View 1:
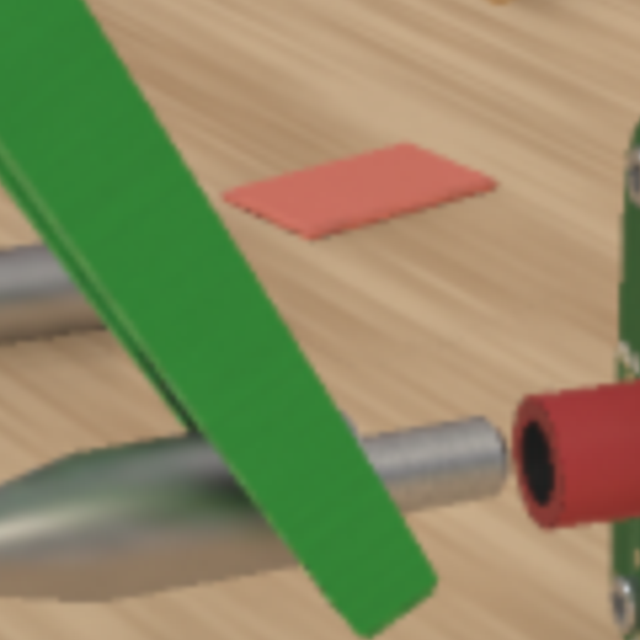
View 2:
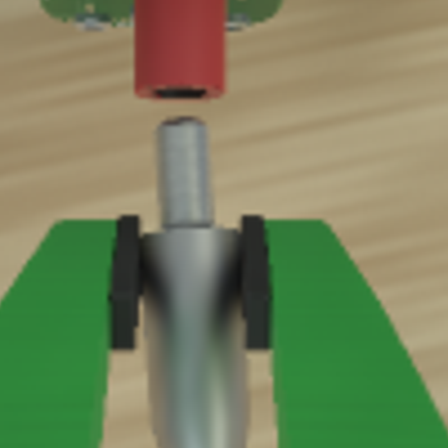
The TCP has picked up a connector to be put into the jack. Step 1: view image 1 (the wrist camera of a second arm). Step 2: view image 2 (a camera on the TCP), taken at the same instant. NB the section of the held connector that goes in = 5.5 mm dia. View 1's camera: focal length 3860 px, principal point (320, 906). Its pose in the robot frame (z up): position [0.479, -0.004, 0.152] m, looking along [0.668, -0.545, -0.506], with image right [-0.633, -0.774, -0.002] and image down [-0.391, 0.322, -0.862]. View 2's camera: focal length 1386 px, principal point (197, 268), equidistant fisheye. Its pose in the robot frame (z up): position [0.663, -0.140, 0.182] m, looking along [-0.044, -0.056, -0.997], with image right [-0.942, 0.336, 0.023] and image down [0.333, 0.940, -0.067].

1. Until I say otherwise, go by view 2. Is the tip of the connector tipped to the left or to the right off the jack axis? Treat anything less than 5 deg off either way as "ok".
ok
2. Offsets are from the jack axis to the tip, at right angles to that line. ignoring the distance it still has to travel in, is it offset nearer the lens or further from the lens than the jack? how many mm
nearer the lens, 1 mm
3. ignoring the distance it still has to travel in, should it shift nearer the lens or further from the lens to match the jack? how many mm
further from the lens, 1 mm
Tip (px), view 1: (497, 455)
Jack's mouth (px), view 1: (537, 463)
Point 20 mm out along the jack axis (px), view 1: (252, 506)
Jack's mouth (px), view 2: (179, 93)
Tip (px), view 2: (180, 120)
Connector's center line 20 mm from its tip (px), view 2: (194, 326)
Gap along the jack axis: 3 mm
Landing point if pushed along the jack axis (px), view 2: (180, 91)
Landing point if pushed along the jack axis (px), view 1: (538, 448)
